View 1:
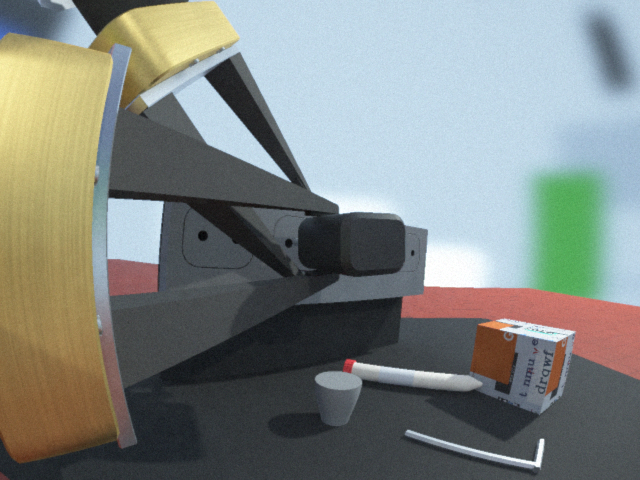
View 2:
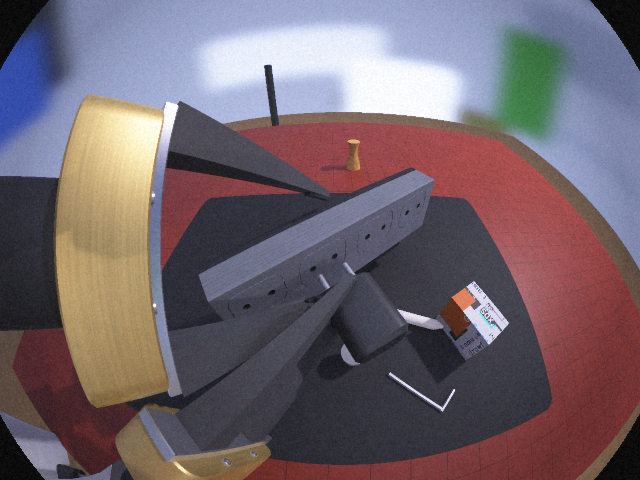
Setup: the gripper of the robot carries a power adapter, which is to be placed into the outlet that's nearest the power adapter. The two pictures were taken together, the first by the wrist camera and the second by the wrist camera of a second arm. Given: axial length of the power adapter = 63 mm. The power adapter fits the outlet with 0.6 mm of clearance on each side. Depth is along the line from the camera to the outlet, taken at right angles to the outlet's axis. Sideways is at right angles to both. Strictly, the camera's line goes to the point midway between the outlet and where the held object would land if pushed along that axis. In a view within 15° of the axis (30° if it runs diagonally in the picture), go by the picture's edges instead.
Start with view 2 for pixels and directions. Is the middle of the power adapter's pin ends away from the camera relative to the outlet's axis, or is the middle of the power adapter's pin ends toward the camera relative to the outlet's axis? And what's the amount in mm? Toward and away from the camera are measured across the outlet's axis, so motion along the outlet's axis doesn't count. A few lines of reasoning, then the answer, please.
View 2: tip at (331, 270), outlet at (324, 262)
View 1: tip at (310, 242), outlet at (302, 244)
Let g be the gap along the axis, d the offset away from view 2's camera, and s the offset to the right in view 2
s ≈ 0.2 mm
In view 2 it looks 7.4 mm out along the axis: 0.85 g + 0.53 d = 7.4
In view 1 it looks -1.4 mm across the axis (down is positive): 0.92 d - 0.4 s = -1.4
Solving: g = 9.6 mm, d = -1.4 mm
So: 1.4 mm toward
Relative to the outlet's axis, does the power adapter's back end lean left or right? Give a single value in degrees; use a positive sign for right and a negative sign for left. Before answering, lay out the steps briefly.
Tip at (331, 270)
50 mm back along its center line: (372, 329)
If it were straight, that would be at (383, 322)
The difference has a component of 13.1 px left
At about 1.72 px/mm, that's 13.1 / 1.72 = 7.6 mm
Its back end leans asin(7.6 / 50) = 9° that way, so its tip points right
So: -9
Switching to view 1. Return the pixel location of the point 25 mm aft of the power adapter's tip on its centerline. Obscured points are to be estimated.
(332, 242)
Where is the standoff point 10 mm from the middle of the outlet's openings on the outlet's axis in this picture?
(311, 244)
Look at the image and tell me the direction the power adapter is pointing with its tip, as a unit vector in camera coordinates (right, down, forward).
[-0.48, 0.01, 0.88]
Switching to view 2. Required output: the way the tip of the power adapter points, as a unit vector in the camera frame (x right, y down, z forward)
[-0.43, -0.62, 0.65]
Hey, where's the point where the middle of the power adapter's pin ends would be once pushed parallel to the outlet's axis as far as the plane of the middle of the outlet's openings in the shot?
(323, 261)
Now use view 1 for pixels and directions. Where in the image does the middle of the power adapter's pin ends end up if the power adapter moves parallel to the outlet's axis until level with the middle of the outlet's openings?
(301, 242)
